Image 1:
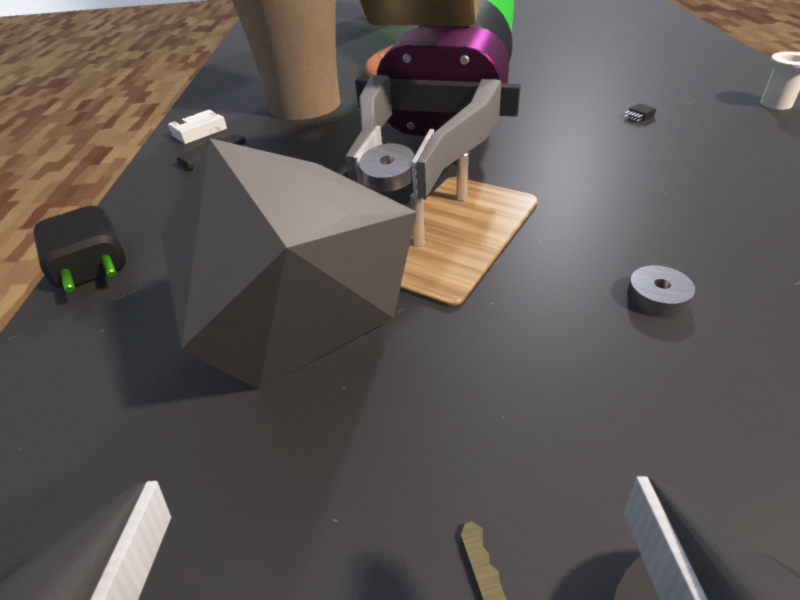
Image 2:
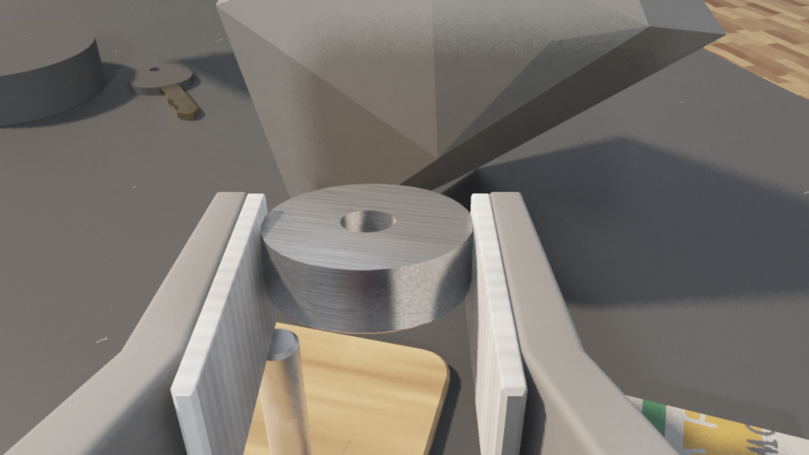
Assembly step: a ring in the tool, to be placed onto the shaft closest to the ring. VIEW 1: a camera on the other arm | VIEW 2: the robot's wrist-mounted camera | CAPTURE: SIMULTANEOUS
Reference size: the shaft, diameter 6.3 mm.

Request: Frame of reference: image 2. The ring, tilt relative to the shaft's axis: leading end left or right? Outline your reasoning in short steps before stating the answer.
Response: Leading end at [369, 279]
10 mm back along its center line: [367, 207]
If it were straight, that would be at [366, 213]
The difference has a component of 2.2 px right
At about 8.21 px/mm, that's 2.2 / 8.21 = 0.3 mm
Its back end leans asin(0.3 / 10) = 2° that way, so its leading end points left
Answer: left

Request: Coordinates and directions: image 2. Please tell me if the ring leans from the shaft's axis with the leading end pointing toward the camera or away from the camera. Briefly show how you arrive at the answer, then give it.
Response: Leading end at [369, 279]
10 mm back along its center line: [367, 207]
If it were straight, that would be at [366, 213]
The difference has a component of 7.3 px away from the camera
At about 4.44 px/mm, that's 7.3 / 4.44 = 1.6 mm
Its back end leans asin(1.6 / 10) = 9° that way, so its leading end points toward the camera
Answer: toward

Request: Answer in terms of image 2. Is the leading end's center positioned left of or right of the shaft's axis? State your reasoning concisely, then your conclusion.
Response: Leading end at [369, 279], shaft at [275, 341]
Gap along the axis ≈ 10.2 mm
Pushed straight on, it lands at [371, 337]
Its miss has a component of 96.2 px right
Scale that way ≈ 7.4 px/mm
Offset = 96.2 / 7.4 = 13.0 mm
Answer: right
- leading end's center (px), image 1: [389, 174]
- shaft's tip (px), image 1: [416, 194]
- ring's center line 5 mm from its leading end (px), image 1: [387, 165]
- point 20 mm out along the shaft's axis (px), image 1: [414, 156]
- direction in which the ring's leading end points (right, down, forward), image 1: [0.11, 0.63, 0.77]
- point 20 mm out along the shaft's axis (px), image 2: [257, 217]
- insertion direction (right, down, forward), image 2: [0.00, 0.83, 0.55]
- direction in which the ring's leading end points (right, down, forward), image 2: [0.00, 0.91, 0.41]
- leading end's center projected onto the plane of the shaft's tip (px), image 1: [390, 193]

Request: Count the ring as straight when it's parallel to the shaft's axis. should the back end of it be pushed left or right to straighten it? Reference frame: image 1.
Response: right

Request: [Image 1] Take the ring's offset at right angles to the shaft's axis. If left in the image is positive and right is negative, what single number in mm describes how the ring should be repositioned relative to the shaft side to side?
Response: -12.6 mm

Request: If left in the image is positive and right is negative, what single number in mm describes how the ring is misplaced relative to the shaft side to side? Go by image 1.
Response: +12.6 mm
